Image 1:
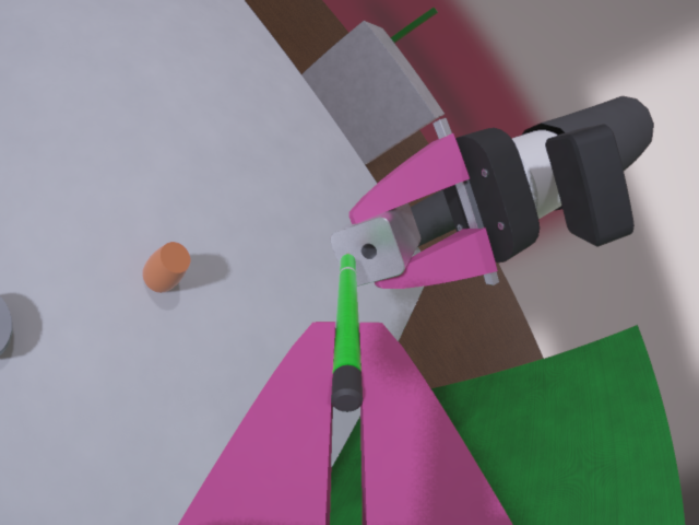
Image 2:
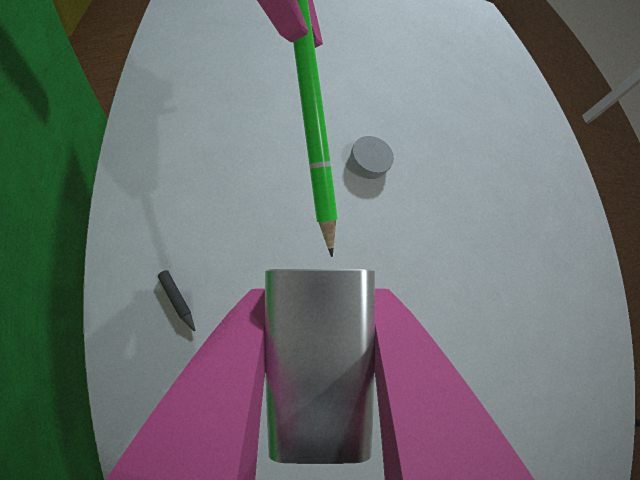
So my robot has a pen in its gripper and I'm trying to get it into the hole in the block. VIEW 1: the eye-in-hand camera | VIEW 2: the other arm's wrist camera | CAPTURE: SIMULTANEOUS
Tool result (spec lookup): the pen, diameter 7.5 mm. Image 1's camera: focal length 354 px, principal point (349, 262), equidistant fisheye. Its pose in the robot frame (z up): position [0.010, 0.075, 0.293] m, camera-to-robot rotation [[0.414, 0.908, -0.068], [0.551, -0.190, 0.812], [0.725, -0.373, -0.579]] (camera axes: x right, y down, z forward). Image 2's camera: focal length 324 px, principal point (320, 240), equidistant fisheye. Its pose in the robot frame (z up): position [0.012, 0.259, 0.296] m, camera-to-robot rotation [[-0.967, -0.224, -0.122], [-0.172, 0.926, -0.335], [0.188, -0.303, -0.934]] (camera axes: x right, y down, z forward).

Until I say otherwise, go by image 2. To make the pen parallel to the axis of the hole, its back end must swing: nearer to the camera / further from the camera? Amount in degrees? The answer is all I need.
18° further
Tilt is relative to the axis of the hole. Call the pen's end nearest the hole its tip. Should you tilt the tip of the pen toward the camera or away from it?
toward
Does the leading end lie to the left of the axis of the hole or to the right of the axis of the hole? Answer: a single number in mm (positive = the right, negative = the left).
3.3
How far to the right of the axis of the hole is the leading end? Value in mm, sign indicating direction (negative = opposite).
3.3
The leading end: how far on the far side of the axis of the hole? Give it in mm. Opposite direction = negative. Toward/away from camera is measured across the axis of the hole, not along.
9.0
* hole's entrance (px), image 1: (368, 251)
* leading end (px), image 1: (348, 253)
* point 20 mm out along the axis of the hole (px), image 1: (357, 263)
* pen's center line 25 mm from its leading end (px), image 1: (347, 269)
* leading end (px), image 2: (331, 256)
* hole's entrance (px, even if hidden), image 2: (322, 271)
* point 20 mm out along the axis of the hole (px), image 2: (322, 211)
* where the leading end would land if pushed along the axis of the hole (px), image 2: (331, 272)
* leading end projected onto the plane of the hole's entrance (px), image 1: (351, 250)
